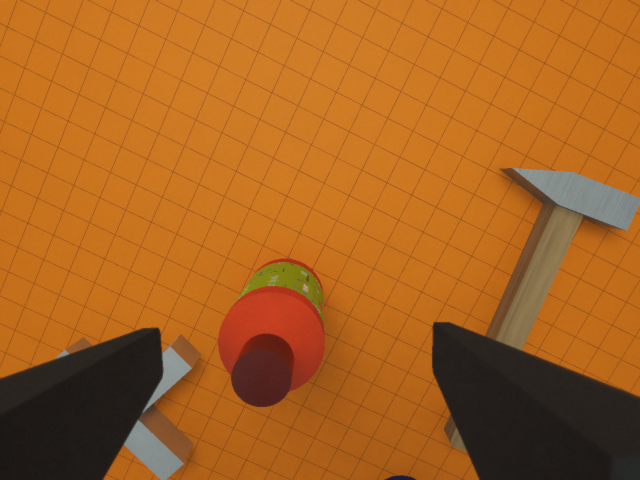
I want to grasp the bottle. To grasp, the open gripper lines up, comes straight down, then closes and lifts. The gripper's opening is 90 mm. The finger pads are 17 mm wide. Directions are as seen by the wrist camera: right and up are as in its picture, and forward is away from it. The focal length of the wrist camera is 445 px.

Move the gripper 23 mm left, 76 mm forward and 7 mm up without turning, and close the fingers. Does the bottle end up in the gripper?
No.

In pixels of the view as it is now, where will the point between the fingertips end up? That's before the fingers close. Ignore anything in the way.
(259, 297)

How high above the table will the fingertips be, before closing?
118 mm

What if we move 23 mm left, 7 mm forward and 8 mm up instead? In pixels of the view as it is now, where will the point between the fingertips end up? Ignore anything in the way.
(233, 322)

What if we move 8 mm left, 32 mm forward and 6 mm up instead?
(281, 314)

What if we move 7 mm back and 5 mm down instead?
(295, 368)

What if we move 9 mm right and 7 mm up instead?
(322, 327)

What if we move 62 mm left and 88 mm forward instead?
(188, 308)

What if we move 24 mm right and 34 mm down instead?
(369, 451)

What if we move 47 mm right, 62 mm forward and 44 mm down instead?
(403, 409)

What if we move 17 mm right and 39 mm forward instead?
(342, 325)
